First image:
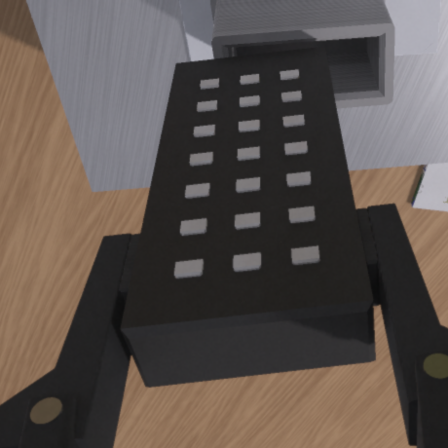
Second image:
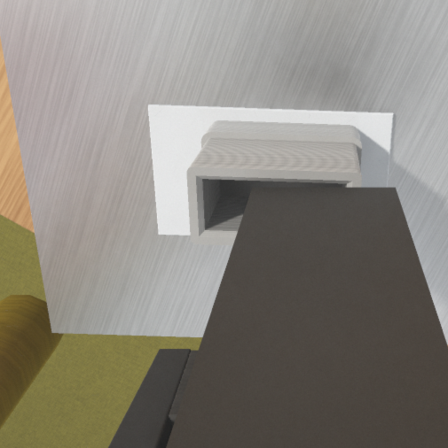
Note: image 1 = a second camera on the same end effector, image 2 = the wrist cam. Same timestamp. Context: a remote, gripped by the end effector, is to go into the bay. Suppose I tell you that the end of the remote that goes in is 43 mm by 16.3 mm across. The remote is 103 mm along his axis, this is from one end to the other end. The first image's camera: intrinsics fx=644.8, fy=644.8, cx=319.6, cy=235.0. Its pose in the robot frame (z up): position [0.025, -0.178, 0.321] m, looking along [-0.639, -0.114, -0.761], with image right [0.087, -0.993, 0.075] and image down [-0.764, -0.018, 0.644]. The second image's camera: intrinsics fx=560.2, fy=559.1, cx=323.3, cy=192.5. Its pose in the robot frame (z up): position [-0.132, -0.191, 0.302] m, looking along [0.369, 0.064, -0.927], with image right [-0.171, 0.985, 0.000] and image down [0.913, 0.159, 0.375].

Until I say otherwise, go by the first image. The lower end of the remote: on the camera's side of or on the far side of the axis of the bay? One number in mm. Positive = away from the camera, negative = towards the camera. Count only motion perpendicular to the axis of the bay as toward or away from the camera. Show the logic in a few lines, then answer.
The first image: tip at x=254, y=78, bay at x=305, y=72
The second image: tip at x=323, y=210, bay at x=274, y=209
Let g be the gap along the axis, d the offset away from the first image's camera, and s the offset to the right in the first image
s ≈ -15.3 mm
In the first image it looks -0.1 mm out along the axis: 0.44 g + 0.89 d + 0.08 s = -0.1
In the second image it looks -2.8 mm out along the axis: 0.41 g - 0.9 d + 0.14 s = -2.8
Solving: g = 0.6 mm, d = 1.0 mm
=> +1.0
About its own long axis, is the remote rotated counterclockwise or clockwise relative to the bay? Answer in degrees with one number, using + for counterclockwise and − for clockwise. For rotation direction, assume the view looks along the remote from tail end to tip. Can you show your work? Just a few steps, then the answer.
Across its tip, its midline runs from x=186, y=86 to x=322, y=70
Matched to the bay, that would run from x=186, y=83 to x=322, y=73
So it's rolled about 2° counterclockwise
=> +2
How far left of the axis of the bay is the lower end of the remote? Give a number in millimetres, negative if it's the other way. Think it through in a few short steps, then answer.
Tip at x=254, y=78, bay at x=305, y=72
Gap along the axis ≈ 0.5 mm
Pushed straight in, it lands at x=254, y=77
Its miss has a component of 51.6 px left
Scale that way ≈ 3.37 px/mm
Offset = 51.6 / 3.37 = 15.3 mm
=> +15.3
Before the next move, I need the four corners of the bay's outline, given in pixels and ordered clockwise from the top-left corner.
x=227, y=50, x=380, y=38, x=379, y=92, x=235, y=104
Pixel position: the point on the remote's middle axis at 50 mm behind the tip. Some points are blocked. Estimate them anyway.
x=254, y=176
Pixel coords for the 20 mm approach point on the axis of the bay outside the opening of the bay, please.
x=310, y=105
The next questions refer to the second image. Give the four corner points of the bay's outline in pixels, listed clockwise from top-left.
x=201, y=180, x=347, y=185, x=344, y=237, x=203, y=232
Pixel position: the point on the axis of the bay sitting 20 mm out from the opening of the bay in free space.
x=268, y=238
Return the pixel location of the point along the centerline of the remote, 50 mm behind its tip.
x=323, y=298
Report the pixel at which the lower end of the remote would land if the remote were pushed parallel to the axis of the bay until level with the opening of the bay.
x=323, y=209
